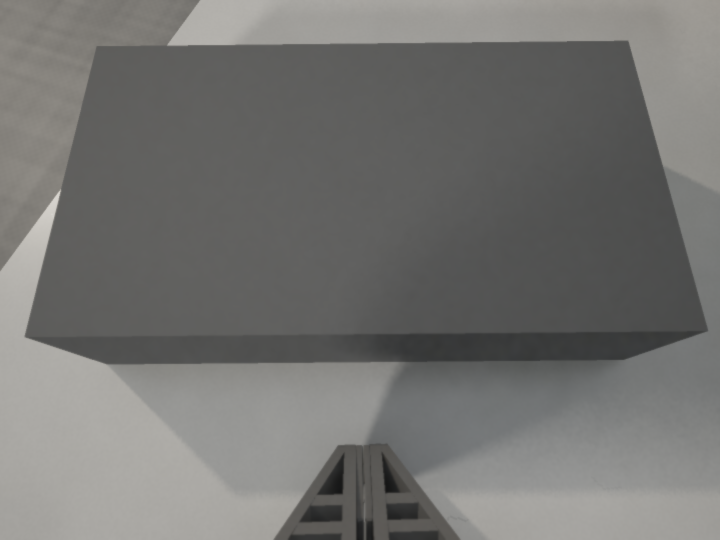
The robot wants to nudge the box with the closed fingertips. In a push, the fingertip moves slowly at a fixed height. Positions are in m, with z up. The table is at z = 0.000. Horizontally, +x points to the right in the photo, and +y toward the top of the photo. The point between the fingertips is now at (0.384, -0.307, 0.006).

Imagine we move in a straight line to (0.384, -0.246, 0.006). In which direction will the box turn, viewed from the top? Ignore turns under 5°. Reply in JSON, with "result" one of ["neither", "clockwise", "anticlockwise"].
{"result": "neither"}

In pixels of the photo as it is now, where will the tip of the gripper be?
(365, 206)

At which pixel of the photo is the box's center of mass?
(363, 205)

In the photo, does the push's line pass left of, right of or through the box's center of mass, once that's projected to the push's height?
Through it

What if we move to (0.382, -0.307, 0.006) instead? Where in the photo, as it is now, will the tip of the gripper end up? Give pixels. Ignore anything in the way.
(355, 470)

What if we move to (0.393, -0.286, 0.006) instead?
(404, 365)

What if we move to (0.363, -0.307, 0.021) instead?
(246, 474)

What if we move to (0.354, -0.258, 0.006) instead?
(240, 251)
